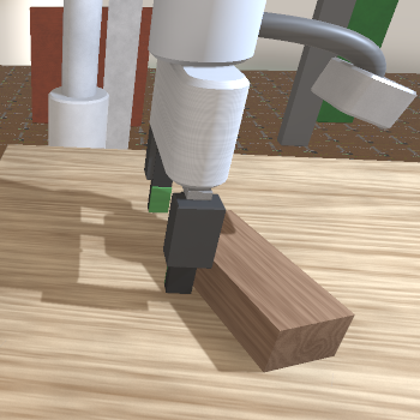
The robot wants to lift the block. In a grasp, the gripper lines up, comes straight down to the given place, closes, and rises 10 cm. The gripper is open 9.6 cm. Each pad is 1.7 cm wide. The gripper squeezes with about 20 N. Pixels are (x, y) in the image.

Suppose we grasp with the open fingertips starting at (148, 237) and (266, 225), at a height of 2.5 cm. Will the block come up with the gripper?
Yes
